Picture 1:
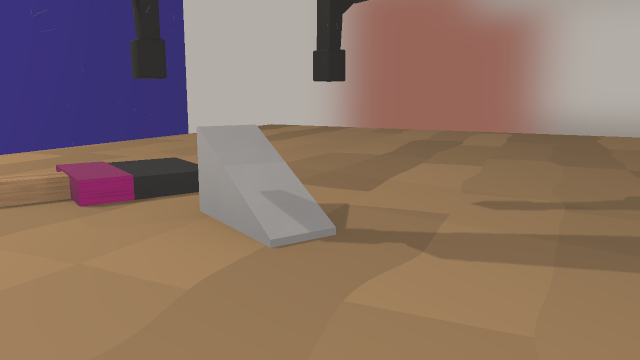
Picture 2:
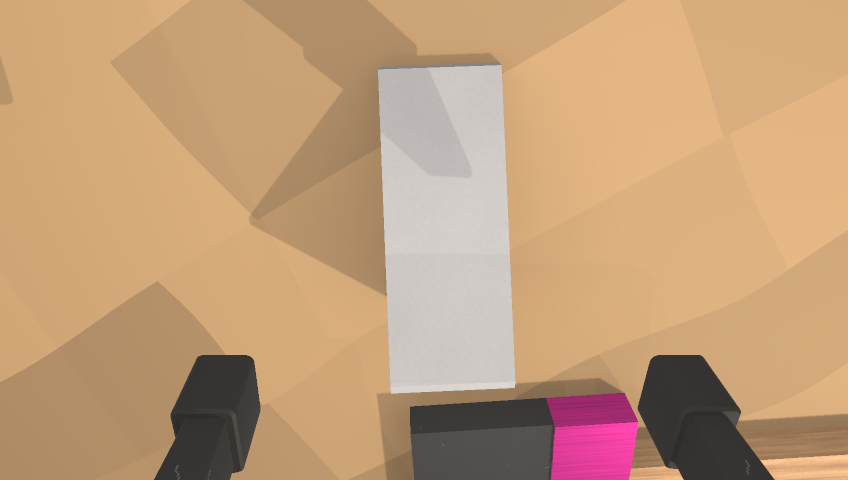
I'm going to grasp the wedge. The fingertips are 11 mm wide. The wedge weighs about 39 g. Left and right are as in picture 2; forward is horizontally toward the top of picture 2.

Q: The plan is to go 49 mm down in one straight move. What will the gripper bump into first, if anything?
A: Nothing
